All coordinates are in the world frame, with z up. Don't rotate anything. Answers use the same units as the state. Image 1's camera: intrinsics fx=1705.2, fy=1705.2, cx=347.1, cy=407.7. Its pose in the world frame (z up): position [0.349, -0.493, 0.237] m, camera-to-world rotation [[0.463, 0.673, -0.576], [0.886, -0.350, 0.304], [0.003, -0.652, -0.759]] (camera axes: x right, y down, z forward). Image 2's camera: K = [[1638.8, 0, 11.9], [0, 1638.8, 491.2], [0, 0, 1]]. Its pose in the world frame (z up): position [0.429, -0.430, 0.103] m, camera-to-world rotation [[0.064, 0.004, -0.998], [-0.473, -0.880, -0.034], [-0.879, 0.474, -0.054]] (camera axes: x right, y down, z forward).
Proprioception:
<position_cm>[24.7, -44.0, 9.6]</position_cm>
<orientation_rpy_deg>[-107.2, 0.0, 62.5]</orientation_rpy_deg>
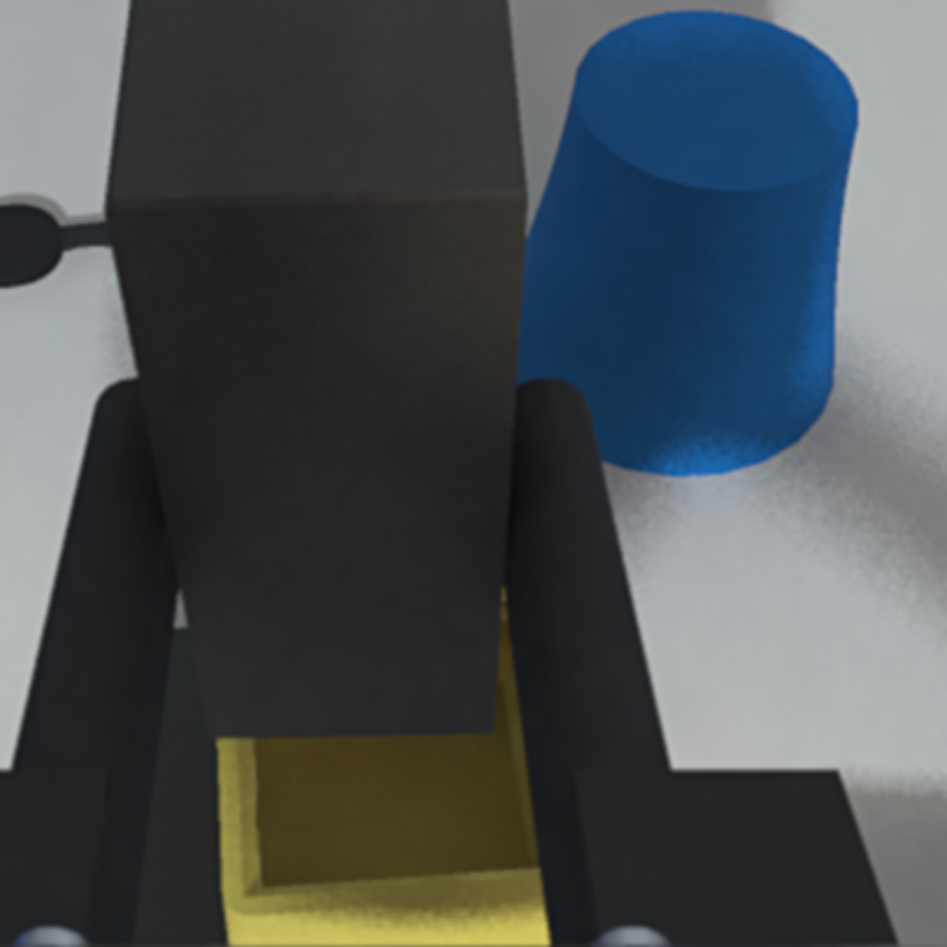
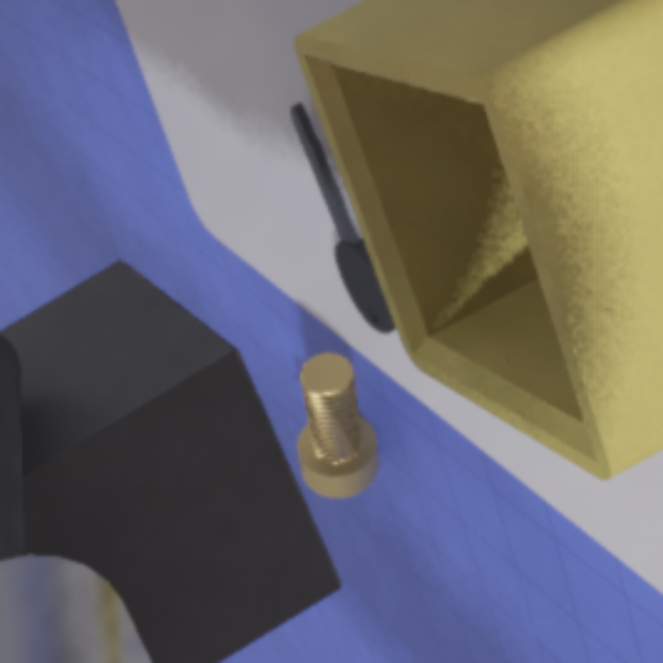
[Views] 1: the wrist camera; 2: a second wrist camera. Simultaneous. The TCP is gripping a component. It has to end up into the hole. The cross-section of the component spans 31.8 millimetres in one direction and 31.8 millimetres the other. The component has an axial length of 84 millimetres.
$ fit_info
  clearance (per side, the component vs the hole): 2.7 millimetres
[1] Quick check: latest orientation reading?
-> [-107.2, 0.0, 62.5]
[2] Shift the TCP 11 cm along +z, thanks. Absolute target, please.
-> [24.7, -44.0, 20.6]
